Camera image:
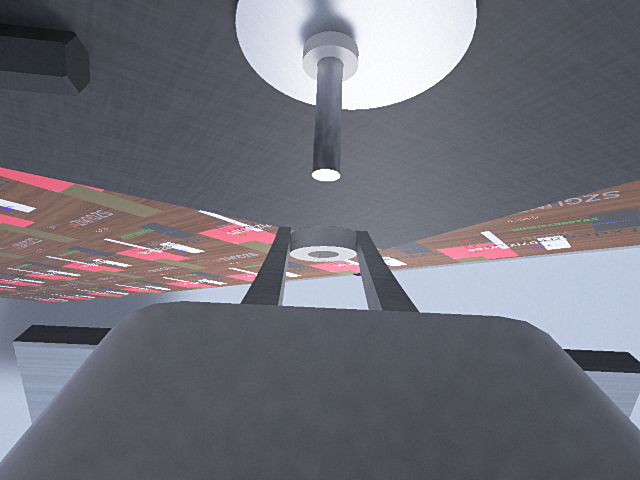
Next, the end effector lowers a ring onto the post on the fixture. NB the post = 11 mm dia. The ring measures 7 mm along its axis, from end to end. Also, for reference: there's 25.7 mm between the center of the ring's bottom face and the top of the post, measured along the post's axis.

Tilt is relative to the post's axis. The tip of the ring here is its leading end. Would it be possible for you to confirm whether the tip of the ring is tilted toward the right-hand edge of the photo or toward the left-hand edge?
It is tilted toward the left-hand edge.
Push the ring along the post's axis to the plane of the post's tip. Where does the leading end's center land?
(325, 171)
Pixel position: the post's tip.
(325, 175)
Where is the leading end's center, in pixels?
(323, 235)
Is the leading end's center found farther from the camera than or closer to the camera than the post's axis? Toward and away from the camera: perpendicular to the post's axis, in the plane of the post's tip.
Closer
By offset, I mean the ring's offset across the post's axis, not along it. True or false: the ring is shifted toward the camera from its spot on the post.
True
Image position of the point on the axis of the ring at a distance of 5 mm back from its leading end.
(323, 248)
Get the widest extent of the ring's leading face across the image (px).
66
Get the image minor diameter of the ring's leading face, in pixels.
18
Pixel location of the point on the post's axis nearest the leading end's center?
(323, 238)
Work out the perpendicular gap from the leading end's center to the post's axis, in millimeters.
4
